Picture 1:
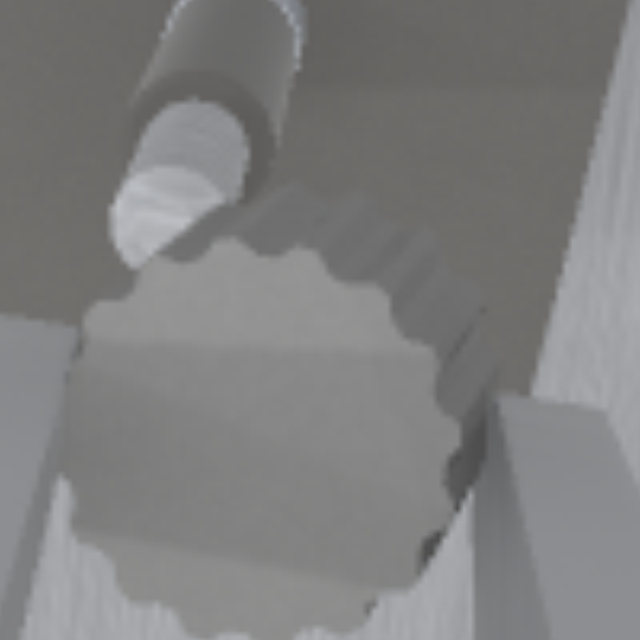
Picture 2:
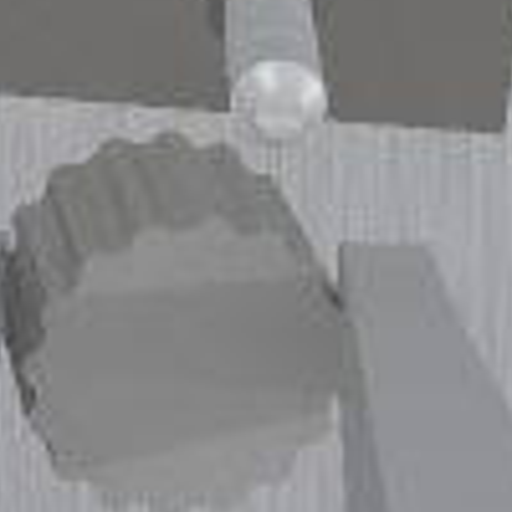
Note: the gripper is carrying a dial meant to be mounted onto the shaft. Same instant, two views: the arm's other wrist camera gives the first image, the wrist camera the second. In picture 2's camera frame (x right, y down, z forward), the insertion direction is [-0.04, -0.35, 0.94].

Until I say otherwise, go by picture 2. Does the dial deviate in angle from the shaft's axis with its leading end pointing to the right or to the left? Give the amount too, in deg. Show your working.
Leading end at [150, 274]
10 mm back along its center line: [179, 345]
If it were straight, that would be at [149, 347]
The difference has a component of 29.3 px to the right
At about 16.21 px/mm, that's 29.3 / 16.21 = 1.8 mm
Its back end leans asin(1.8 / 10) = 10° that way, so its leading end points to the left
So: 10 degrees left
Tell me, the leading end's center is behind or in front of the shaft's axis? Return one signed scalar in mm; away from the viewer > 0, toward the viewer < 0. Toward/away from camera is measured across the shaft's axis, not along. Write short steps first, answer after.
Picture 2: leading end at [150, 274], shaft at [280, 113]
Picture 1: leading end at [311, 375], shaft at [167, 230]
Let g be the gap along the axis, d the offset away from picture 2's camera, and s the offset to the right in picture 2
s ≈ -9.8 mm
In picture 2 it looks 9.4 mm out along the axis: 0.39 g + 0.92 d + 0.06 s = 9.4
In picture 1 it looks 4.7 mm out along the axis: 0.25 g - 0.94 d + 0.25 s = 4.7
Solving: g = 26.8 mm, d = -0.5 mm
So: -0.5
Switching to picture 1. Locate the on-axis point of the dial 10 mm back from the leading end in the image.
[268, 427]
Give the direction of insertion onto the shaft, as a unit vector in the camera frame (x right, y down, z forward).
[0.01, -0.18, 0.98]
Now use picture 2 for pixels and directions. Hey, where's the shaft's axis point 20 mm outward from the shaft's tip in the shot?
[294, 228]
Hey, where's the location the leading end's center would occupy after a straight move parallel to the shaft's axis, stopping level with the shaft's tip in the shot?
[150, 114]
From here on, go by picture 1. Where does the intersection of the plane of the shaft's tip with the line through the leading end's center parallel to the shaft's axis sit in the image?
[327, 252]
